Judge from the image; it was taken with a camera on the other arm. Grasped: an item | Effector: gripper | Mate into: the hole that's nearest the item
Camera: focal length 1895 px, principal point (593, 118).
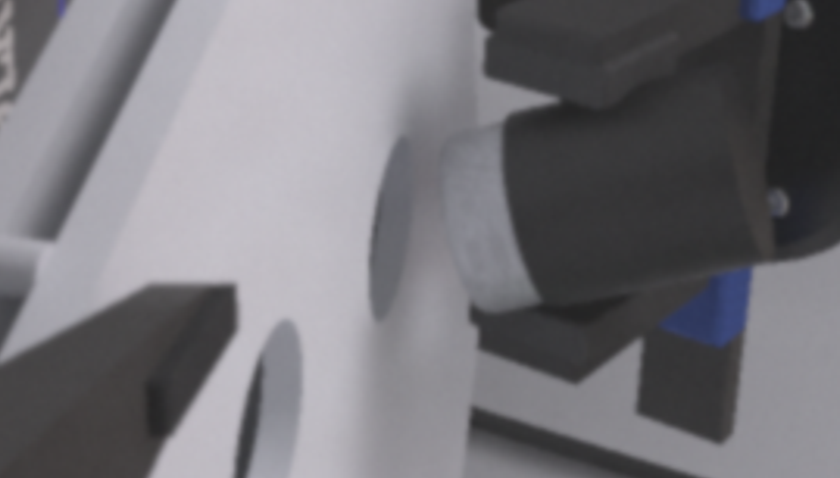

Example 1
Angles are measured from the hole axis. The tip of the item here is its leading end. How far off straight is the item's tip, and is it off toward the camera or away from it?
8°, away from the camera

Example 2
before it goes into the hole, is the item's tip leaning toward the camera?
no

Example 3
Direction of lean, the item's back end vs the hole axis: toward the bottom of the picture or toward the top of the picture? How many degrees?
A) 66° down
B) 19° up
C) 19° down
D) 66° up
B

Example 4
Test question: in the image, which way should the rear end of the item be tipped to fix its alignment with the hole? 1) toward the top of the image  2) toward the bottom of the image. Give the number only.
2

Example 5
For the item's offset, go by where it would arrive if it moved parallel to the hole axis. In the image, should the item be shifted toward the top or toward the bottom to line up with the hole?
Toward the bottom

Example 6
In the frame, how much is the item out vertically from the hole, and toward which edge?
2.2 mm, toward the top edge

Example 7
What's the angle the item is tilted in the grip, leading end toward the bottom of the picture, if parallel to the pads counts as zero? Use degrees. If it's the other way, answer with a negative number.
20

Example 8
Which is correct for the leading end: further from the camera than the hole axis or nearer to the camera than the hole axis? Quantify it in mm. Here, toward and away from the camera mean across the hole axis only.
Hard to tell from this view: probably between 2.0 mm nearer and 9.0 mm further. A closer look or another angle would help.

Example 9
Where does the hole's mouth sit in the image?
(392, 228)

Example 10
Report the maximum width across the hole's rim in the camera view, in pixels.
188

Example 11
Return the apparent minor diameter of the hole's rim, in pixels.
38

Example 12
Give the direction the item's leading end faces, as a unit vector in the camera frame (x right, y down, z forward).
[-0.95, 0.22, 0.21]

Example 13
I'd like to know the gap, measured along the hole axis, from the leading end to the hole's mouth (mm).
11.0

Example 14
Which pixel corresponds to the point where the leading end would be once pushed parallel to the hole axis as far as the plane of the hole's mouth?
(396, 214)
